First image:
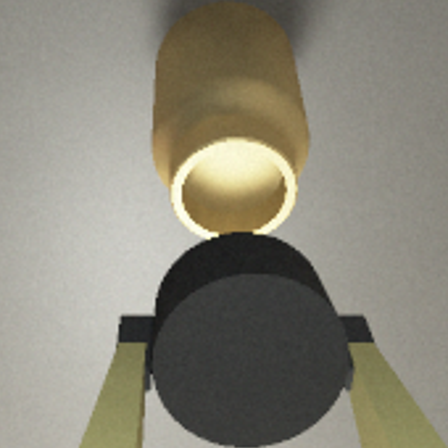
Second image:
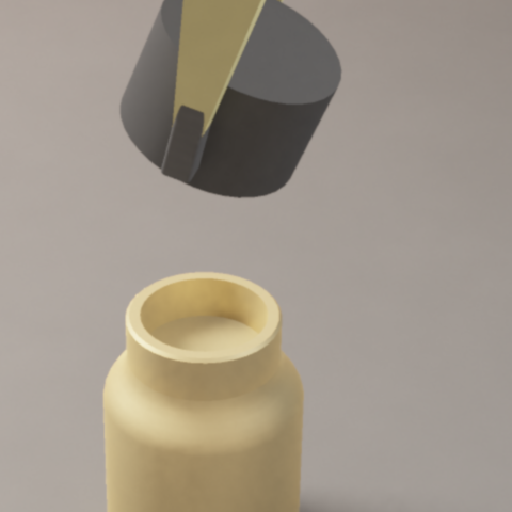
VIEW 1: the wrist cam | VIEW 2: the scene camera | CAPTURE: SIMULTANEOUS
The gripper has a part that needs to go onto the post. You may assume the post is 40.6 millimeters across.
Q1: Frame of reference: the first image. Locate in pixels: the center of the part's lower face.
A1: (239, 313)
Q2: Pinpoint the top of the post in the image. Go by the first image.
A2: (233, 194)
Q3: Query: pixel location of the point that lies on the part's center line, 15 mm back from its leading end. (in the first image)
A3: (244, 338)
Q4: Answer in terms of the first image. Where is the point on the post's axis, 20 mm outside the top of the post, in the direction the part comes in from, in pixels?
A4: (237, 235)
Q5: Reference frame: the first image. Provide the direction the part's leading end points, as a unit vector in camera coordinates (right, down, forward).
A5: [-0.02, -0.45, 0.89]
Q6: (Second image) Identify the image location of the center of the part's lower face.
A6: (207, 135)
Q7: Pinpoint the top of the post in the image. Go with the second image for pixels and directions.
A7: (204, 313)
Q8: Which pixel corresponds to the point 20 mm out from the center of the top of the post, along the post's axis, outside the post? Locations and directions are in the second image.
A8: (204, 249)
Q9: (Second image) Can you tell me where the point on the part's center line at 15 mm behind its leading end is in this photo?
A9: (230, 88)
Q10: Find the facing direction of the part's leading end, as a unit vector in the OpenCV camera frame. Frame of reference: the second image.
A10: [-0.37, 0.72, 0.59]
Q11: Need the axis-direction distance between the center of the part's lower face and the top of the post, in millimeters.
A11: 53 mm
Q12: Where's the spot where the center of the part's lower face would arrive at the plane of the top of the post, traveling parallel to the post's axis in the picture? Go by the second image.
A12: (207, 312)
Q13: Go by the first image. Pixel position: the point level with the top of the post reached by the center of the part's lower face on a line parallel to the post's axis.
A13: (231, 193)
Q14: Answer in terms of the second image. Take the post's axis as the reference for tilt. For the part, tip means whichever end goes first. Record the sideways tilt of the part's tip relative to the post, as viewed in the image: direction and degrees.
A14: Left, 20.6°
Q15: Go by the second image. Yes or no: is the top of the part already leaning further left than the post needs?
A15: no
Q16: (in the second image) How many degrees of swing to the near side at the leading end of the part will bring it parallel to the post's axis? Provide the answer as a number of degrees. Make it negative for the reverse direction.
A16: 7.4
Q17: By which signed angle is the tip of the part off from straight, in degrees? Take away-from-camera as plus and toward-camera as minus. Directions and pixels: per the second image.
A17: +7.4°
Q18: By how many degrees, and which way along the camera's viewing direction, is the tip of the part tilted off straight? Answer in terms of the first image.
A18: 21.6° away from the camera
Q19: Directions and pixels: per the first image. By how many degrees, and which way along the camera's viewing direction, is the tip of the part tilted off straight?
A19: 21.6° away from the camera
